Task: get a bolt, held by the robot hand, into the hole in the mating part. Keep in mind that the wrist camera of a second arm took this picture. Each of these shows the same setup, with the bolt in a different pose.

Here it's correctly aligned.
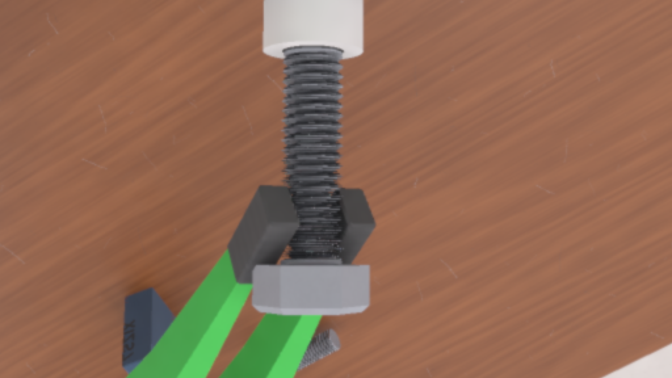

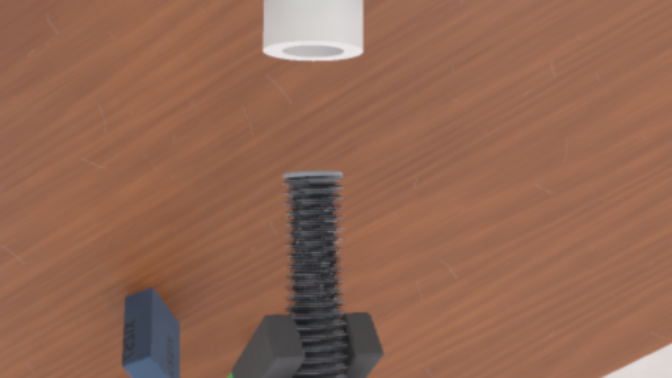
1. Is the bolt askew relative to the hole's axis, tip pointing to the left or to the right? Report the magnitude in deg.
Left, 1°

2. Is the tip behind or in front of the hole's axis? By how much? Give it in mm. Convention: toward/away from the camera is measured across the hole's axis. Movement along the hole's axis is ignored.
Behind, 2 mm

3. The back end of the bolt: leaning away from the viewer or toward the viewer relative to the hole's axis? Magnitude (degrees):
0°

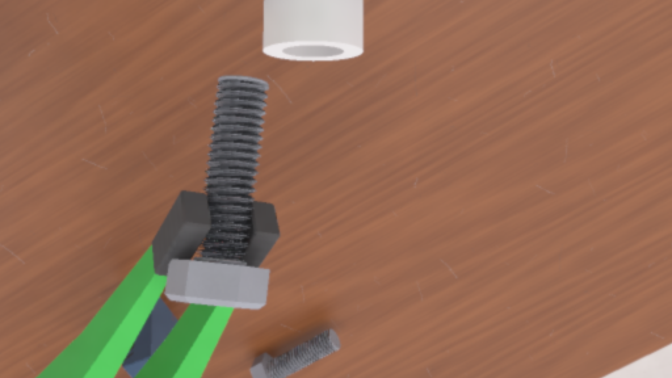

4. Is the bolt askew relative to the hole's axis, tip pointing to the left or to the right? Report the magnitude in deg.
Right, 6°

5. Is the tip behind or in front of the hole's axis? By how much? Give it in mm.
Behind, 32 mm

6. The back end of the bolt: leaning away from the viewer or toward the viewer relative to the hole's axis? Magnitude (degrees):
Toward, 2°

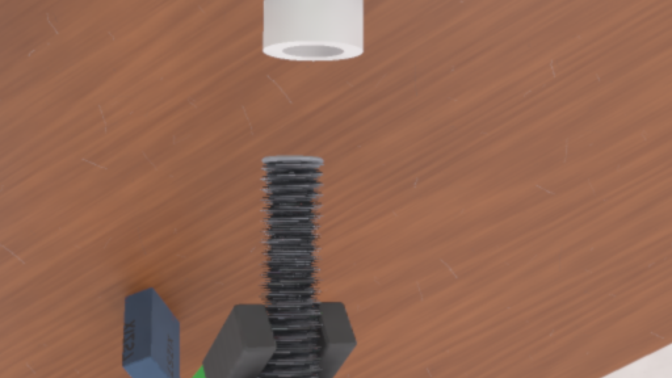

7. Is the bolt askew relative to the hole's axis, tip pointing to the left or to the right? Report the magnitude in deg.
0°

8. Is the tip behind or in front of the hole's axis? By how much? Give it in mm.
In front, 3 mm

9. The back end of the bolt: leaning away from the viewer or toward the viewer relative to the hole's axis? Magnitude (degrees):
0°

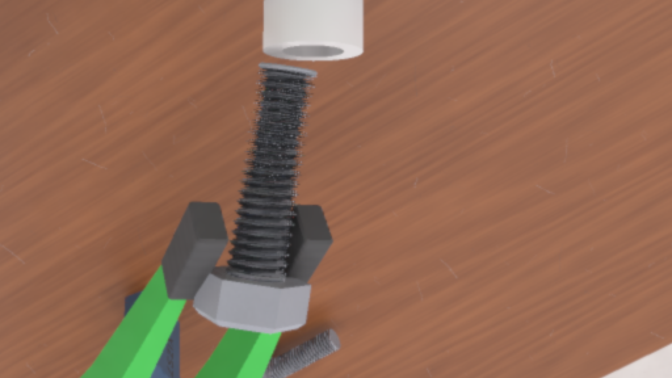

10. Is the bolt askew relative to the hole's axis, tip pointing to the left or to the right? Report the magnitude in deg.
Right, 8°

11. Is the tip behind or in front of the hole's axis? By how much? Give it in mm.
Behind, 1 mm

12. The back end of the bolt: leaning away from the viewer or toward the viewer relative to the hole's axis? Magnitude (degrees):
Away, 7°

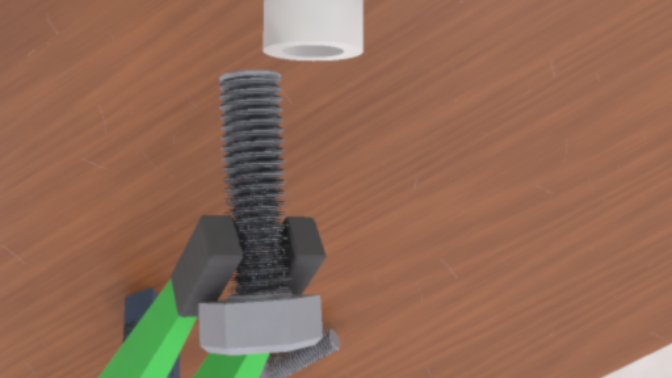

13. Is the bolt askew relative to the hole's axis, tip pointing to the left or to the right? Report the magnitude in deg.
Left, 4°

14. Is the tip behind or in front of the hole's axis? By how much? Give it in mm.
In front, 6 mm

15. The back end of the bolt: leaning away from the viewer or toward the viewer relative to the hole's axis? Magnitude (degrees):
0°

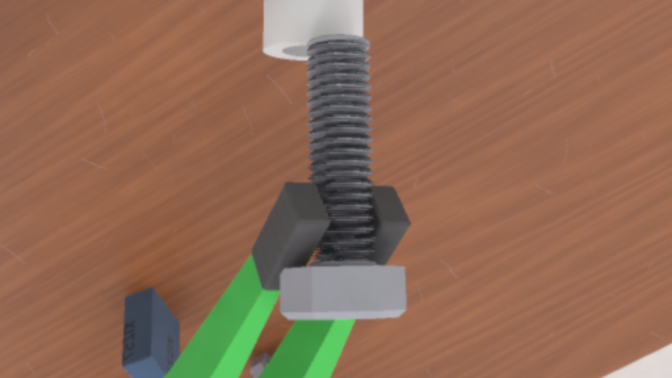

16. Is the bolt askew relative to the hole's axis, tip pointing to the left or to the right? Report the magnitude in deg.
Left, 1°

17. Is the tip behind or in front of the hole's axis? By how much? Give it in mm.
In front, 11 mm

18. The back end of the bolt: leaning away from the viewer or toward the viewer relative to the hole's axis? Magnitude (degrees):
Toward, 3°

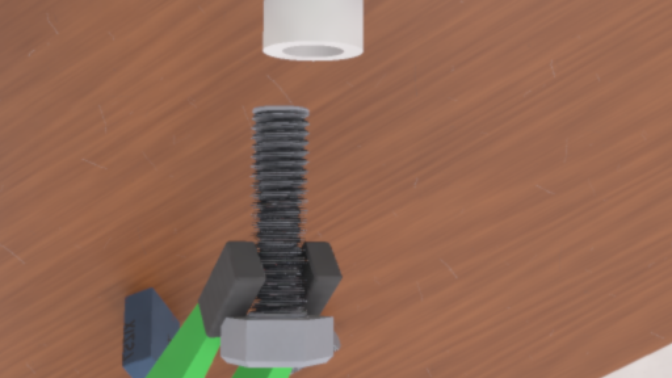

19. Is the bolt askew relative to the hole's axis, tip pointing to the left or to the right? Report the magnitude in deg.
0°

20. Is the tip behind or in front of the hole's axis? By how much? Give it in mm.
Behind, 10 mm

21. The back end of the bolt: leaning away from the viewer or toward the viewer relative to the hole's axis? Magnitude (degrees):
0°
